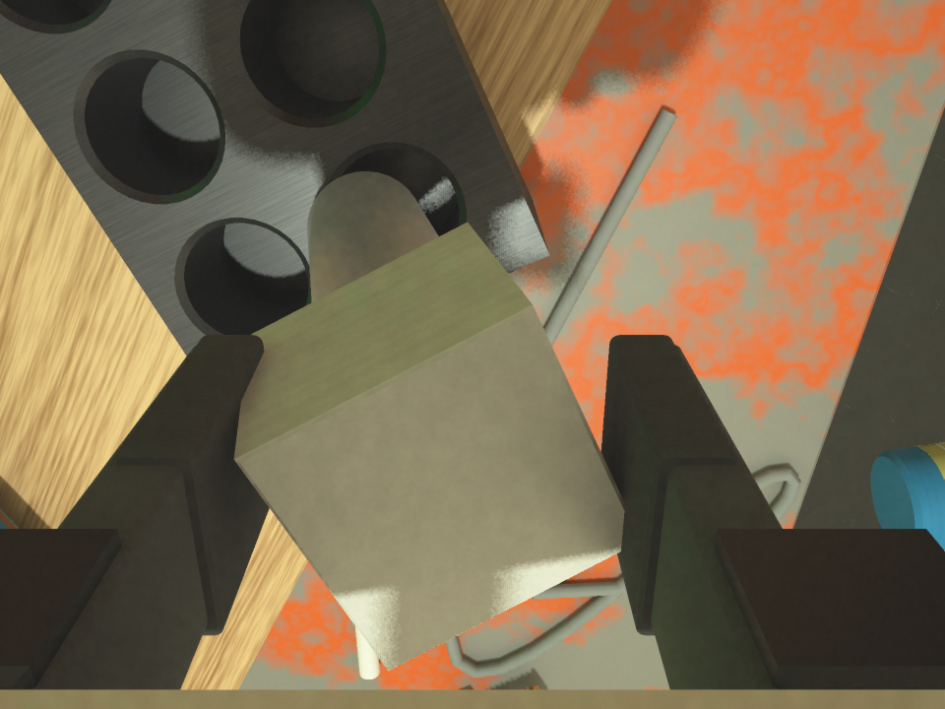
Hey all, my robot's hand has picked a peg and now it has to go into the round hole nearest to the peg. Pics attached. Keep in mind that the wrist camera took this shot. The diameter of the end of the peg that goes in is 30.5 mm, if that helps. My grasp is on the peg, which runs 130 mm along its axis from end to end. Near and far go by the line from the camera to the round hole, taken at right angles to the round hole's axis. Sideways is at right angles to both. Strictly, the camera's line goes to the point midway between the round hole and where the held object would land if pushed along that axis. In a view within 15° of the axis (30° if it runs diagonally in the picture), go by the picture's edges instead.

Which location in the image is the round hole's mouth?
[394, 215]
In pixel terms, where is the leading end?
[366, 229]
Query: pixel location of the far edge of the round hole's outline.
[371, 272]
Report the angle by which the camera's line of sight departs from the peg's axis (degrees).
15°
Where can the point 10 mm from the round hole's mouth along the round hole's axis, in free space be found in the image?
[391, 225]
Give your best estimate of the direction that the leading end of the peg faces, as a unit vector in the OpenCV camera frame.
[-0.20, -0.39, 0.90]
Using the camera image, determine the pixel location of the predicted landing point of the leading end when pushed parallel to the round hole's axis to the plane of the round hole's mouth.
[368, 226]
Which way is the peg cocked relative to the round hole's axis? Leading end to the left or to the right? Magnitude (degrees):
left, 10°
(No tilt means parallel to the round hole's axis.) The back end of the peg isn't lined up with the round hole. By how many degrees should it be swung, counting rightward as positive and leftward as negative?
-10°
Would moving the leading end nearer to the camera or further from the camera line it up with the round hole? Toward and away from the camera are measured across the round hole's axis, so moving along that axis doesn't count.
nearer
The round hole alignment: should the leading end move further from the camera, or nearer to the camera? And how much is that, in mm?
nearer, 5.4 mm
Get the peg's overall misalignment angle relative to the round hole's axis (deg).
11°
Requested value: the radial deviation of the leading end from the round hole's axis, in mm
7.6 mm
